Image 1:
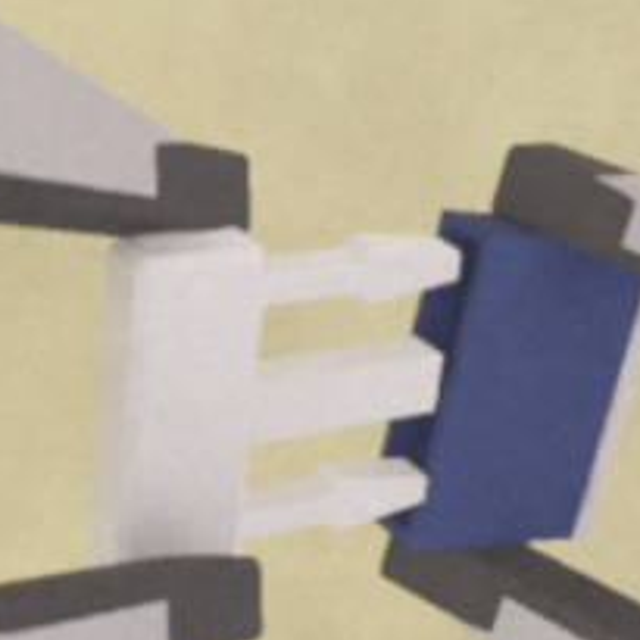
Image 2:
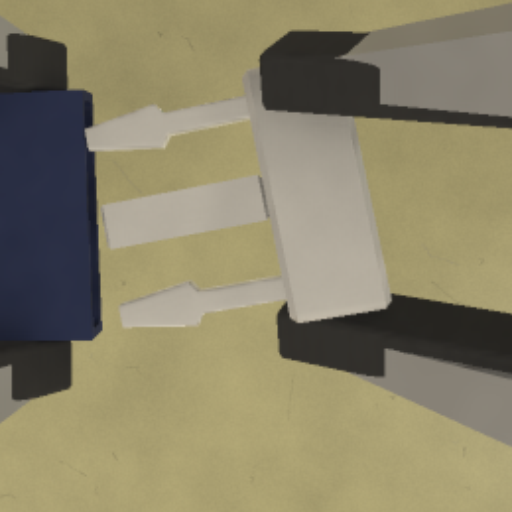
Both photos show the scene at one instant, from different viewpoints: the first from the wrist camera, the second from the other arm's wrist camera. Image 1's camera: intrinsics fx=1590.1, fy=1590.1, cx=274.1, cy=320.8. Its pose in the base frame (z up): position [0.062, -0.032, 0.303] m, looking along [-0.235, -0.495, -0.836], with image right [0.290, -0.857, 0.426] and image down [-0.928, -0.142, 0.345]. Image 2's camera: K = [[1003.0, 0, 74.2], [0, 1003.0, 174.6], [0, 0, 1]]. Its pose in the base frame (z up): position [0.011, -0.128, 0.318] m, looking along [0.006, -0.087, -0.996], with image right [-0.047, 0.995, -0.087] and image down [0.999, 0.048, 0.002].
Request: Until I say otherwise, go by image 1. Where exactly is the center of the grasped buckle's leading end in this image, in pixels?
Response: (426, 372)
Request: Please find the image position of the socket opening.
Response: (425, 381)
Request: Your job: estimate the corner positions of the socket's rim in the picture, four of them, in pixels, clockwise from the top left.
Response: (446, 224), (482, 242), (406, 533), (374, 508)
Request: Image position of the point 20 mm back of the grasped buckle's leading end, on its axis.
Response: (276, 398)
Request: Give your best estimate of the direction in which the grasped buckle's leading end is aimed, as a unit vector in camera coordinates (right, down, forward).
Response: [0.85, -0.12, 0.51]
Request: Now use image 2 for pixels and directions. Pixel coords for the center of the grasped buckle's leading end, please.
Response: (106, 227)
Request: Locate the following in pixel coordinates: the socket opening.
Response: (92, 213)
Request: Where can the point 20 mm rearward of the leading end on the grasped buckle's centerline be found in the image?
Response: (233, 203)
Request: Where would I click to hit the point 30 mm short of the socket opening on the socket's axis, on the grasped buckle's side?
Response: (283, 206)
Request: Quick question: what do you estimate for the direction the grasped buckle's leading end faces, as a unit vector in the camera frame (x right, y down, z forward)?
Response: [-0.96, 0.20, 0.19]
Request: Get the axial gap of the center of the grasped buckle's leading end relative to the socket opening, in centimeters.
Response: 0.26
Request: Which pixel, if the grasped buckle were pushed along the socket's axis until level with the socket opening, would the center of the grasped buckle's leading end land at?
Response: (90, 227)
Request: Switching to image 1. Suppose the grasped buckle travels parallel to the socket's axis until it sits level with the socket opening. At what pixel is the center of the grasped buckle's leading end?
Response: (444, 372)
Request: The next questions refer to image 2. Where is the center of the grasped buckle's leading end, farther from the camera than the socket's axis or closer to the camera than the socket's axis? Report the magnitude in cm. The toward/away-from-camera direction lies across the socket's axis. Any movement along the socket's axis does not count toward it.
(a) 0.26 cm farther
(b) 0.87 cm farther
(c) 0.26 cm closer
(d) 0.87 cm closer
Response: c
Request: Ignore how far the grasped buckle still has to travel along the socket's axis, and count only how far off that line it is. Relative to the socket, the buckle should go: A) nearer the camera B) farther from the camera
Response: B
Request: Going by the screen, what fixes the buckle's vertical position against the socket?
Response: Bring it higher
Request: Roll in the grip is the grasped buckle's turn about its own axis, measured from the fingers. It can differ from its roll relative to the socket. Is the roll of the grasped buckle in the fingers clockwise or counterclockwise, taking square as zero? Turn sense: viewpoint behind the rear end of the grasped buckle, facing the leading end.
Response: clockwise
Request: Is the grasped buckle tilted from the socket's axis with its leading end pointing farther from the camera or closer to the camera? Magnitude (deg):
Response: 1° farther
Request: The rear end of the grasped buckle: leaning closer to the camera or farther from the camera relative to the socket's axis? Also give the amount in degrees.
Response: 1° closer
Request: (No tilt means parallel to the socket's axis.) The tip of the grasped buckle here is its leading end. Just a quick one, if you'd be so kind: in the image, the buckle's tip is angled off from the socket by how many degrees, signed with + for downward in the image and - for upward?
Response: +9°
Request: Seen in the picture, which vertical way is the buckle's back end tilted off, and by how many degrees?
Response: Up, 9°
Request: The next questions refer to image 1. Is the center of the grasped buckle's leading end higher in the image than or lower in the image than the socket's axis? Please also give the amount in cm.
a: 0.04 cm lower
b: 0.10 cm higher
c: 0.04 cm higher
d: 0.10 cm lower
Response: b
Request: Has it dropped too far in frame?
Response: No
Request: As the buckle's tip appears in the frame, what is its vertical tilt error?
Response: Tip tilted up
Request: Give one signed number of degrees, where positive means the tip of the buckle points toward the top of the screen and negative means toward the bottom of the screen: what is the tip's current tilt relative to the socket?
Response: 8
